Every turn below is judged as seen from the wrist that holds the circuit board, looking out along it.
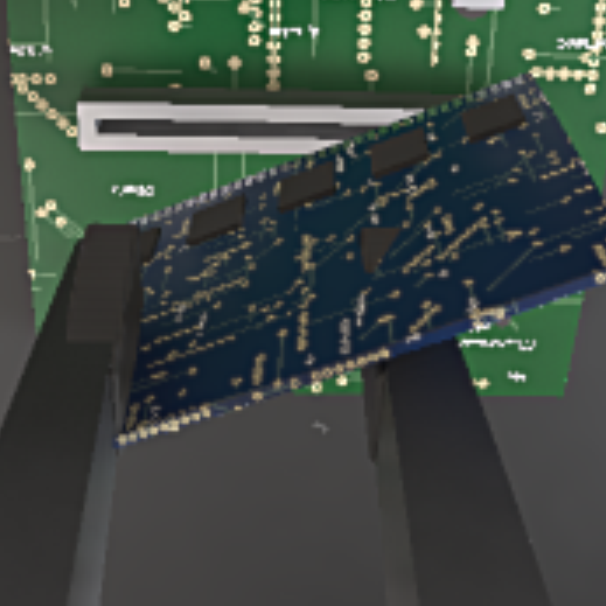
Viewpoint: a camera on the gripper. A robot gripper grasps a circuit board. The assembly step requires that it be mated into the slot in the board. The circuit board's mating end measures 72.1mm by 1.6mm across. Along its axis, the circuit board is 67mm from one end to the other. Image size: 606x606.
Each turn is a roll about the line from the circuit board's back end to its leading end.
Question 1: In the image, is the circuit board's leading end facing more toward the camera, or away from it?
Away
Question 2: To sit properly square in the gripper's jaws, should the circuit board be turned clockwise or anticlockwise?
Clockwise
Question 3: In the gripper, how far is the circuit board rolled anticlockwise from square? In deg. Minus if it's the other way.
24
